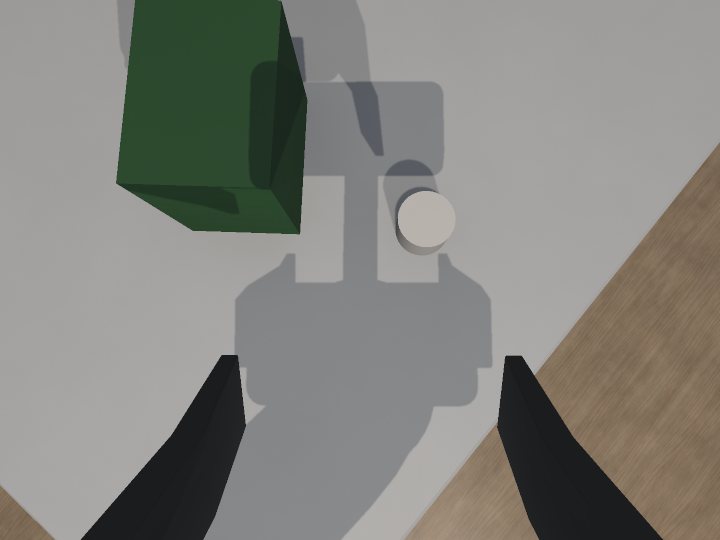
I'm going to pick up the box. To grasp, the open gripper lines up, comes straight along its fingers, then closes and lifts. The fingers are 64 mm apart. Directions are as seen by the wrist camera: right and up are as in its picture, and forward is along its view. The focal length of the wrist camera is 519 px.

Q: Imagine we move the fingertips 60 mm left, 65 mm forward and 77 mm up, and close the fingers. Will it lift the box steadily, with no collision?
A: Yes.

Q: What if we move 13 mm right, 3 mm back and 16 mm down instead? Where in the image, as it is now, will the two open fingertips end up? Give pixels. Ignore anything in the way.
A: (291, 459) and (556, 460)

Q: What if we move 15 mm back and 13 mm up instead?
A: (225, 347) and (517, 348)
